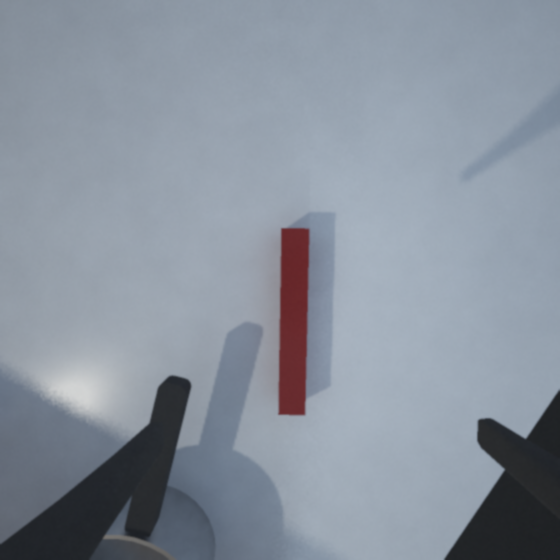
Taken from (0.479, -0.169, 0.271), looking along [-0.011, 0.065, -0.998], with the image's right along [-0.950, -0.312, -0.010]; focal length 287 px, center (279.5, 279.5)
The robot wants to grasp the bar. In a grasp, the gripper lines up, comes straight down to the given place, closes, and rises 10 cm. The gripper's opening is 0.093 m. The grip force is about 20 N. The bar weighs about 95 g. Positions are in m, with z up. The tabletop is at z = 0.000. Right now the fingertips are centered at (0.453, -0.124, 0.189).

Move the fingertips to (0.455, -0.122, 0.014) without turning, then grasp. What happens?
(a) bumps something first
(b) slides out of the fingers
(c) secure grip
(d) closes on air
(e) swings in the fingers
c

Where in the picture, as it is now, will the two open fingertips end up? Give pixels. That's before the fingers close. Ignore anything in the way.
(240, 319) and (343, 318)
